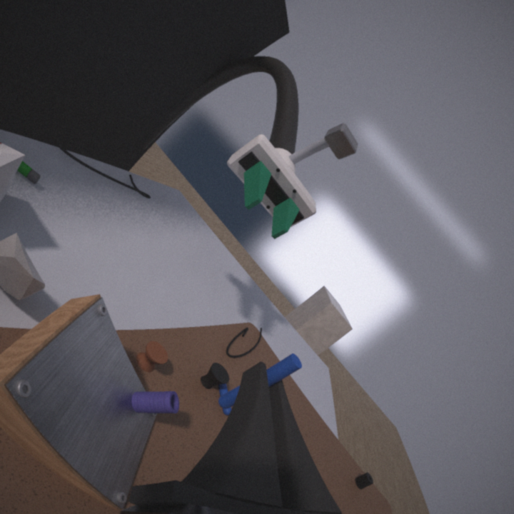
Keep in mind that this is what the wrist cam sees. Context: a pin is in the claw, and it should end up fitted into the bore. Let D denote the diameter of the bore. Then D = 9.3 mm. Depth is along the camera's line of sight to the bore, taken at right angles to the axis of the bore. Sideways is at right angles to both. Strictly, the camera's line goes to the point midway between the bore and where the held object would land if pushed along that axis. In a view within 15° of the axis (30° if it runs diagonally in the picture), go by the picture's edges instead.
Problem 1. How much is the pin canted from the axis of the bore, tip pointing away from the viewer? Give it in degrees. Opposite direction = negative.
27
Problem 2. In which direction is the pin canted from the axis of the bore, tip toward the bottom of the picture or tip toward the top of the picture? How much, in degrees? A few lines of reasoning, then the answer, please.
Tip at (220, 404)
50 mm back along its center line: (293, 362)
If it were straight, that would be at (312, 391)
The difference has a component of 29.3 px toward the top of the picture
At about 1.93 px/mm, that's 29.3 / 1.93 = 15.2 mm
Its rear end leans asin(15.2 / 50) = 18° that way, so its tip points toward the bottom of the picture
So: down, 18 degrees
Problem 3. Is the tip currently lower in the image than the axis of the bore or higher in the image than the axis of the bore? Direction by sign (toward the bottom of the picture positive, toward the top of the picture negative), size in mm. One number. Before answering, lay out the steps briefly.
Tip at (220, 404), bore at (174, 402)
Gap along the axis ≈ 28.6 mm
Pushed straight in, it lands at (173, 406)
Its miss has a component of 4.1 px toward the bottom of the picture
Scale that way ≈ 1.65 px/mm
Offset = 4.1 / 1.65 = 2.5 mm
So: 2.5
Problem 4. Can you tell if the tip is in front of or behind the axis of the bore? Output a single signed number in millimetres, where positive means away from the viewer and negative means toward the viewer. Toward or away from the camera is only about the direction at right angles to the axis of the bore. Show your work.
Tip at (220, 404), bore at (174, 402)
Gap along the axis ≈ 28.6 mm
Pushed straight in, it lands at (173, 406)
Its miss has a component of 1.2 px toward the viewer
Scale that way ≈ 0.71 px/mm
Offset = 1.2 / 0.71 = 1.7 mm
So: -1.7
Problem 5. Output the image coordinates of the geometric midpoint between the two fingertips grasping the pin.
(262, 373)
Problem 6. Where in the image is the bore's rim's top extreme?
(174, 394)
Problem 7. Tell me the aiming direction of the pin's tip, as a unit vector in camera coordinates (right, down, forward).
[-0.74, 0.62, 0.26]
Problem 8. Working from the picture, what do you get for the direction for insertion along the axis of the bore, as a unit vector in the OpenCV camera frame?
[-0.98, 0.18, 0.04]
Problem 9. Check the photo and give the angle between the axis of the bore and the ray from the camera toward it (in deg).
65 degrees
